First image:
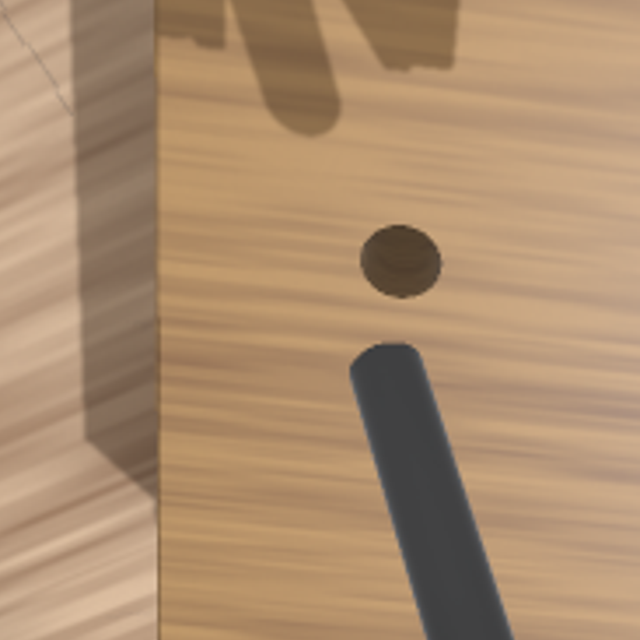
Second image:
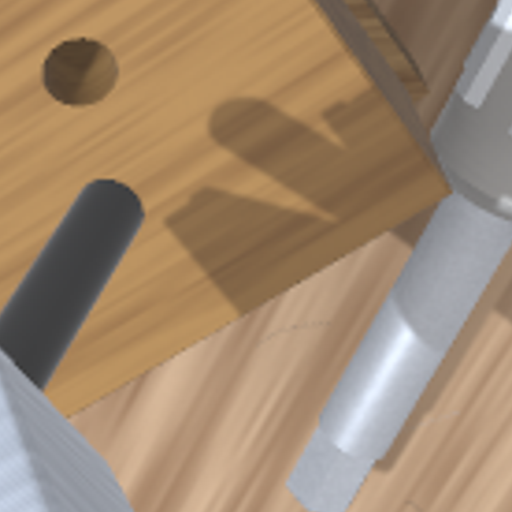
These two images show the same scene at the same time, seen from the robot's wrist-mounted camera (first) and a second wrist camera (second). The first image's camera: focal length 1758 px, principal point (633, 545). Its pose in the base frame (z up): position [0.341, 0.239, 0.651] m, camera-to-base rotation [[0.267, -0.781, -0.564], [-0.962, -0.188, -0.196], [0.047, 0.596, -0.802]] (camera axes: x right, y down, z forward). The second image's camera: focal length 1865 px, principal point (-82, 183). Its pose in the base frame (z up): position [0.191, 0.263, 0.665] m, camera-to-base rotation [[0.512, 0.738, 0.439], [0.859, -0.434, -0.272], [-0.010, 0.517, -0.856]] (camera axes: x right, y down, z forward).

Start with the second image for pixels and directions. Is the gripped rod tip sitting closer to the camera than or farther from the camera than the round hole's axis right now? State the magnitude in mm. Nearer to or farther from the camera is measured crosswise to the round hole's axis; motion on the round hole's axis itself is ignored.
1.7 mm farther
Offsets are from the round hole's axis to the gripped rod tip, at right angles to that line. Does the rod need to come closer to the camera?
Yes.
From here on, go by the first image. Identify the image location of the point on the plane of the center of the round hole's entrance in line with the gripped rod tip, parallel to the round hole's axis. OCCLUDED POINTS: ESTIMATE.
(402, 241)
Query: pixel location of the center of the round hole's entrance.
(400, 262)
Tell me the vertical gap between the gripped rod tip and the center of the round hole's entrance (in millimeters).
21.4
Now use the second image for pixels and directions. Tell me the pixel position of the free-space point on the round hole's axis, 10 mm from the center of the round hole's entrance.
(87, 125)
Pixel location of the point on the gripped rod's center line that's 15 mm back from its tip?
(50, 304)
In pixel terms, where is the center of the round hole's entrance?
(80, 72)
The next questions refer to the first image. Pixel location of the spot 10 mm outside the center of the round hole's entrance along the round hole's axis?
(393, 318)
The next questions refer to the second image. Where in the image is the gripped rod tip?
(110, 209)
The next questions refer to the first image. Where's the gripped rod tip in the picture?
(386, 369)
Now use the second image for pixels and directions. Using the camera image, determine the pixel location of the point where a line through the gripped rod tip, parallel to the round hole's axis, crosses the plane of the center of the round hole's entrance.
(92, 87)
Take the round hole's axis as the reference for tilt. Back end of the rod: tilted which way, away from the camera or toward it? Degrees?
Toward the camera, 4°
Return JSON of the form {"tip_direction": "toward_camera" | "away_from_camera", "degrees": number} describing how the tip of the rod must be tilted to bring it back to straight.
{"tip_direction": "toward_camera", "degrees": 4}
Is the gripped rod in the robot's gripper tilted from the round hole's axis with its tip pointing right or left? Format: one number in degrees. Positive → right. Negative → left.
22
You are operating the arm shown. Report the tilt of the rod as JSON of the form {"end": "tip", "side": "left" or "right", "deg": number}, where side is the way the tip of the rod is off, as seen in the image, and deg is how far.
{"end": "tip", "side": "right", "deg": 22}
